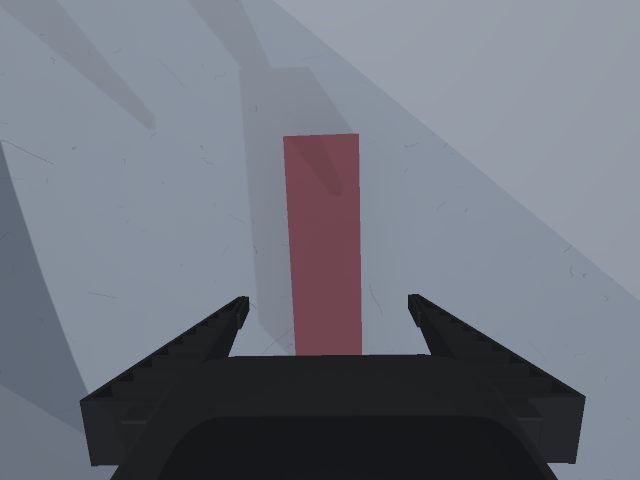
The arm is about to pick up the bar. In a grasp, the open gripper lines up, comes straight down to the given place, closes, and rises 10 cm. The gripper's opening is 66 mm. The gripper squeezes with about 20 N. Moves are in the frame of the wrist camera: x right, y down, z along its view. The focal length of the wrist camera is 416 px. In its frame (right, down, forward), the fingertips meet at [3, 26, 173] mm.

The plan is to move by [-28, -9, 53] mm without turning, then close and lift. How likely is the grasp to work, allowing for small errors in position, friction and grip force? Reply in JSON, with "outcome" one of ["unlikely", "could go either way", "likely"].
{"outcome": "unlikely"}
